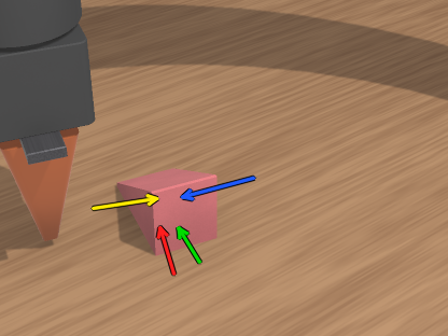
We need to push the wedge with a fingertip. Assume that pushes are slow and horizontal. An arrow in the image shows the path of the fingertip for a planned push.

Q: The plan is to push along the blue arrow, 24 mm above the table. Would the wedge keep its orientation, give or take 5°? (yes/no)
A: no

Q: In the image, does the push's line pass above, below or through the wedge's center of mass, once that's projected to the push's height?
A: Below it

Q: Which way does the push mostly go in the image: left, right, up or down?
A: left

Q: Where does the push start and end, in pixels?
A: From (253, 178) to (183, 197)
